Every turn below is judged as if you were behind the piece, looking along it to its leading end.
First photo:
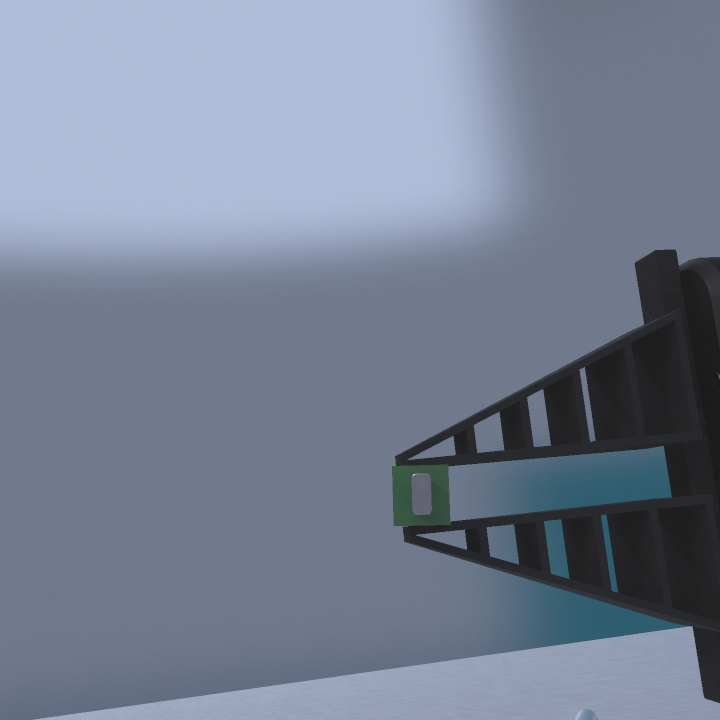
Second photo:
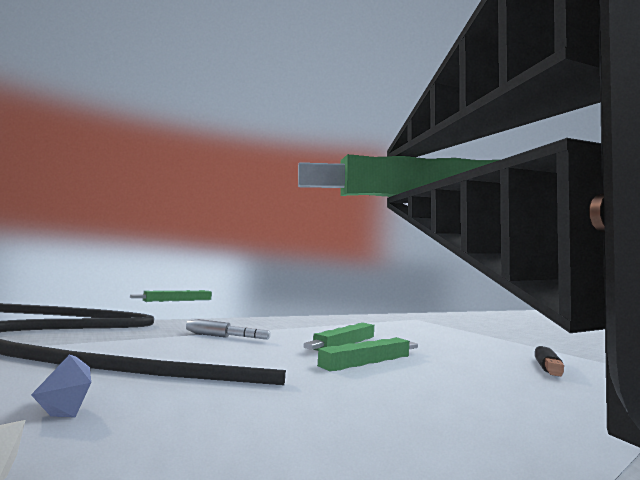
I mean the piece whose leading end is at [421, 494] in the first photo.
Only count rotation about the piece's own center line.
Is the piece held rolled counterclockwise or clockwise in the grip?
Counterclockwise
